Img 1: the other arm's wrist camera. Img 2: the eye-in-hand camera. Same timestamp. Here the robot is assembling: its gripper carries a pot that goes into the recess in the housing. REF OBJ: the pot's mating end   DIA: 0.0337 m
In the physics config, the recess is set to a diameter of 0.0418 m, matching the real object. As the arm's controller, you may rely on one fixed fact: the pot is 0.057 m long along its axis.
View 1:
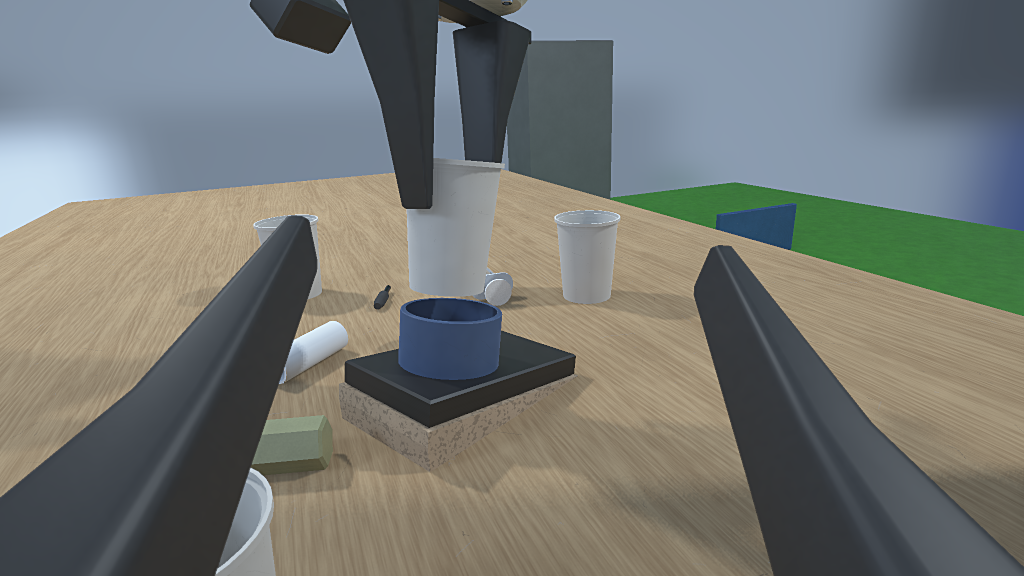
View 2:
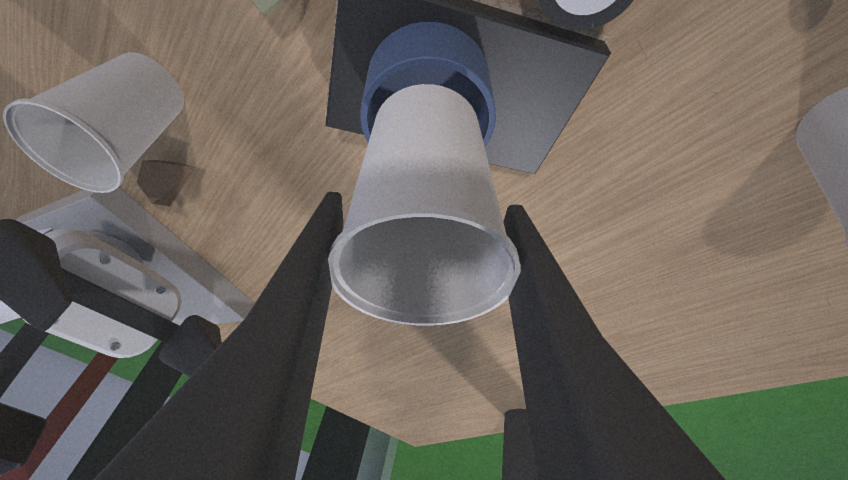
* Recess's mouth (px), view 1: (451, 309)
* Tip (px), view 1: (446, 288)
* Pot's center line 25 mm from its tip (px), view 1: (449, 233)
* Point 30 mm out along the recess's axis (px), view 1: (455, 244)
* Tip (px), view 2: (426, 132)
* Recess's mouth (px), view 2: (427, 123)
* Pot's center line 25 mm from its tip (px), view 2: (425, 185)
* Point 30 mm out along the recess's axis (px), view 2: (427, 182)
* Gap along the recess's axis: 9.6 mm
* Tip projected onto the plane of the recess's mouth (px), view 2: (426, 115)
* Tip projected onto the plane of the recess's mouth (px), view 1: (445, 308)

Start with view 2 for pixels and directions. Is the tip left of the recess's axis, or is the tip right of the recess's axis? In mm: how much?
0.4 mm left

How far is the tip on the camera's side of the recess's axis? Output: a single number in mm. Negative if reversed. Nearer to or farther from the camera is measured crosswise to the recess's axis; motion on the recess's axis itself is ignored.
3.1

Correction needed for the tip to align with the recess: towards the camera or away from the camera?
Away

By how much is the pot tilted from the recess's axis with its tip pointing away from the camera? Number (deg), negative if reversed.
0
